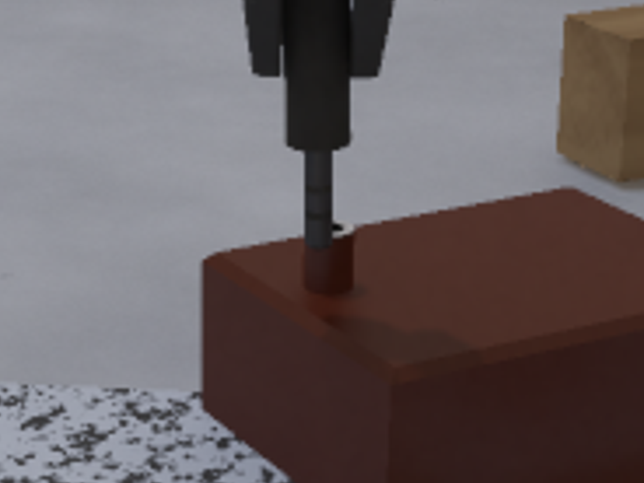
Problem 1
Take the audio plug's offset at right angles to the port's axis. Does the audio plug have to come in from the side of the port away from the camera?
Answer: No

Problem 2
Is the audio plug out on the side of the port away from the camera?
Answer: No

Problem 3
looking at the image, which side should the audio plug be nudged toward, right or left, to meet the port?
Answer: right

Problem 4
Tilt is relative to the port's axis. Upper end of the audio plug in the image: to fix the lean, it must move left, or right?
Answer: right
